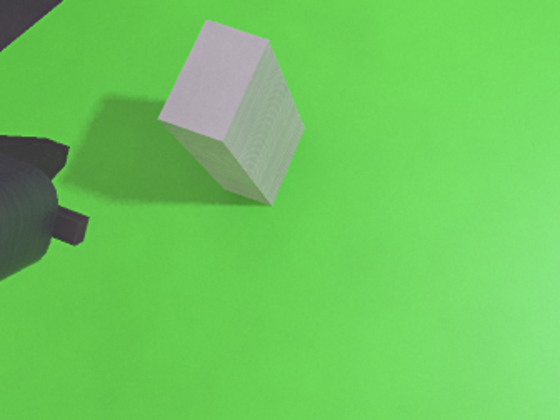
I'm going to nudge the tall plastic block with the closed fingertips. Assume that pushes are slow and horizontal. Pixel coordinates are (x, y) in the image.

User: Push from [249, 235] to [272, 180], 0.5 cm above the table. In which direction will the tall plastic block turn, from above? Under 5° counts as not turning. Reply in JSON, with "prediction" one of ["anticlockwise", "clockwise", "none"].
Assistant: {"prediction": "anticlockwise"}
